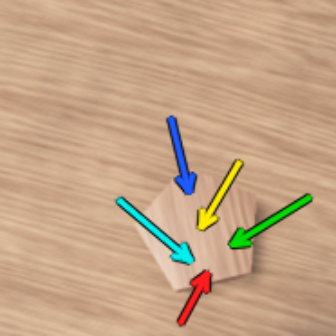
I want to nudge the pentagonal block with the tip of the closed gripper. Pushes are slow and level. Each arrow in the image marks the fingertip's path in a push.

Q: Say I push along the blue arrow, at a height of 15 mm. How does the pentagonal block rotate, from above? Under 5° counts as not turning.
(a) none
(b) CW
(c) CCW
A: a
